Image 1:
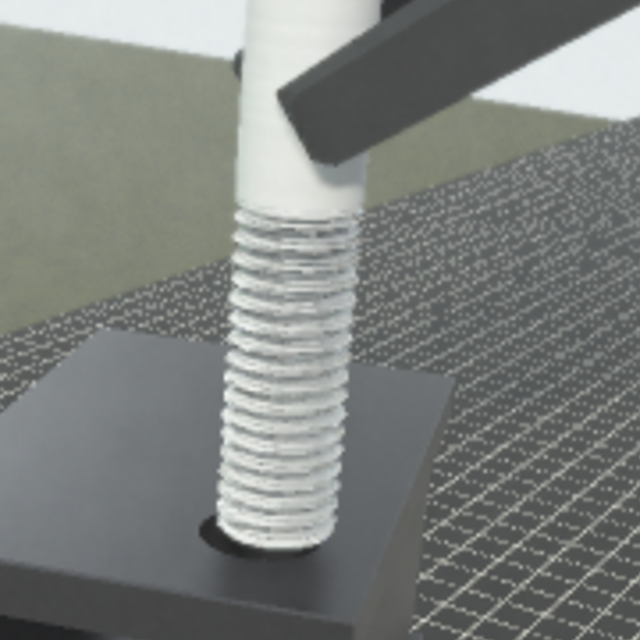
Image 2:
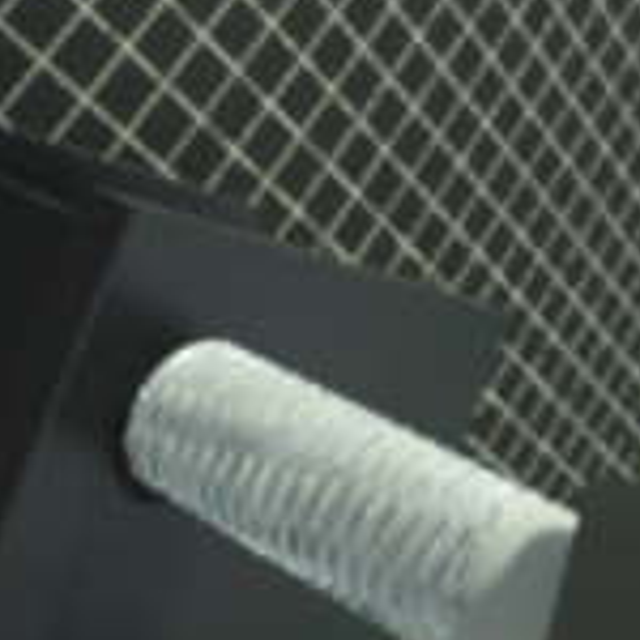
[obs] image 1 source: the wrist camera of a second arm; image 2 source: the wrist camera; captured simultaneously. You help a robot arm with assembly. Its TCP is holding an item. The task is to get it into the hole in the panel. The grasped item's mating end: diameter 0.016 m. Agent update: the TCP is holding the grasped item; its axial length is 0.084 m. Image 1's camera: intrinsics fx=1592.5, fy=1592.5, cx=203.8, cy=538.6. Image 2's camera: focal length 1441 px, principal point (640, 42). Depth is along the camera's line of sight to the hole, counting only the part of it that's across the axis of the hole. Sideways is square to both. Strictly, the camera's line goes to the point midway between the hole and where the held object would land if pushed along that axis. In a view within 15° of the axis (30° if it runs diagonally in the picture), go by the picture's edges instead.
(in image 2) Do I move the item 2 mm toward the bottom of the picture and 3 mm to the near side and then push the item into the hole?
No. That move goes the wrong way. Shift the item 2 mm toward the bottom of the picture and 3 mm to the far side. Then push it straight in.
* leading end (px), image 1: (275, 526)
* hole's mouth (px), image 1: (260, 533)
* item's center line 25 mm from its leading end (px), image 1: (288, 346)
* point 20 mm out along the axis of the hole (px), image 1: (271, 394)
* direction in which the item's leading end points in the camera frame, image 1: [-0.05, 0.90, 0.43]
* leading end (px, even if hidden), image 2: (188, 412)
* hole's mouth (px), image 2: (182, 427)
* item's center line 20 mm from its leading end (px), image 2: (323, 486)
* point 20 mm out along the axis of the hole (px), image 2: (311, 501)
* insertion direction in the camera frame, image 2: [-0.80, -0.21, 0.56]
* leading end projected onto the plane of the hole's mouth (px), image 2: (173, 404)
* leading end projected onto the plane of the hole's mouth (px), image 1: (274, 543)
